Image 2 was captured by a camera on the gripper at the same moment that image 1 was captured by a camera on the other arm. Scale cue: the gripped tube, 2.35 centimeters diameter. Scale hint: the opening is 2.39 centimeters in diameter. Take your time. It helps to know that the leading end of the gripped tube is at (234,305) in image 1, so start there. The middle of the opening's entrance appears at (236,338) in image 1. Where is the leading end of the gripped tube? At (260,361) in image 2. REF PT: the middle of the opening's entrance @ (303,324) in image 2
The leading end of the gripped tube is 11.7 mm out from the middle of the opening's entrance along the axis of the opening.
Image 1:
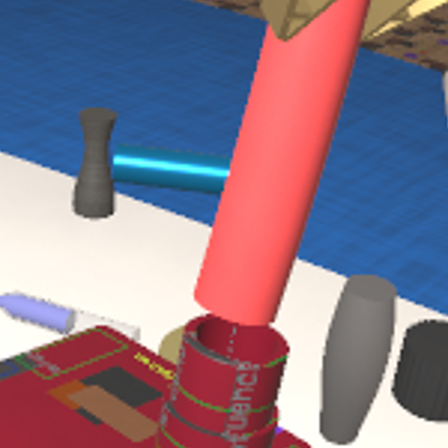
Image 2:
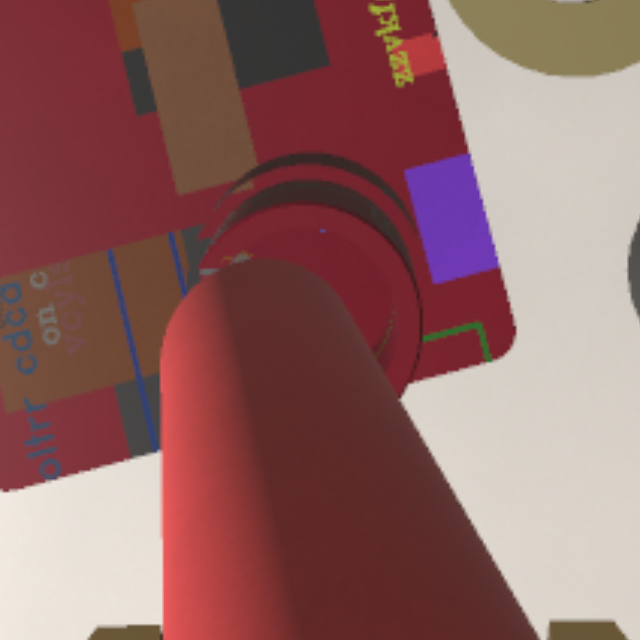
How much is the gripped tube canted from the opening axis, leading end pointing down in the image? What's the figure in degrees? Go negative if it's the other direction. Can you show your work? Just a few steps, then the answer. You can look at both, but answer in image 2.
Leading end at (260,361)
50 mm back along its center line: (303,517)
If it were straight, that would be at (226,516)
The difference has a component of 2.7 px down in the image
At about 12.7 px/mm, that's 2.7 / 12.7 = 0.2 mm
Its rear end leans asin(0.2 / 50) = 0° that way
Answer: 0
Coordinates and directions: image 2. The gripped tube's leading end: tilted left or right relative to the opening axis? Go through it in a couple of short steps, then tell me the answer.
Leading end at (260,361)
50 mm back along its center line: (303,517)
If it were straight, that would be at (226,516)
The difference has a component of 76.9 px right
At about 12.03 px/mm, that's 76.9 / 12.03 = 6.4 mm
Its rear end leans asin(6.4 / 50) = 7° that way, so its leading end points left
Answer: Left
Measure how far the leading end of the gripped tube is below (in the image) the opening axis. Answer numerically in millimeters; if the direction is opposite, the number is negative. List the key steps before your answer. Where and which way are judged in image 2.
Leading end at (260,361), opening at (303,324)
Gap along the axis ≈ 11.7 mm
Pushed straight in, it lands at (265,337)
Its miss has a component of 12.3 px down in the image
Scale that way ≈ 8.25 px/mm
Offset = 12.3 / 8.25 = 1.5 mm
Answer: 1.5
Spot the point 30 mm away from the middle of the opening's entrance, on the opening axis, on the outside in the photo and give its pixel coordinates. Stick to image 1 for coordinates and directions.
(257,239)
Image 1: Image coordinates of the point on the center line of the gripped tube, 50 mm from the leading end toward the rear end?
(287,129)
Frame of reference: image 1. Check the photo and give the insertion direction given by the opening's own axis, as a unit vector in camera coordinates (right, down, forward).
[-0.07, 0.90, 0.44]
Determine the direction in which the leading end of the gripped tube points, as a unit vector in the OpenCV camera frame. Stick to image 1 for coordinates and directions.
[-0.19, 0.90, 0.39]
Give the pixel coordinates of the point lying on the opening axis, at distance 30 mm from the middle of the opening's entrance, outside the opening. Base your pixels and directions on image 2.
(295,391)
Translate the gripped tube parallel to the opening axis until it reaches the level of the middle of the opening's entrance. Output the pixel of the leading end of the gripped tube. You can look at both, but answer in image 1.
(226,343)
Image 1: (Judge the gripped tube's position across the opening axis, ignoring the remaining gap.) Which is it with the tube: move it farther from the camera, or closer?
Move it farther from the camera, 4.3 mm.
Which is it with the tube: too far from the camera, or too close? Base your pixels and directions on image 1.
Too close to the camera, 4.3 mm.
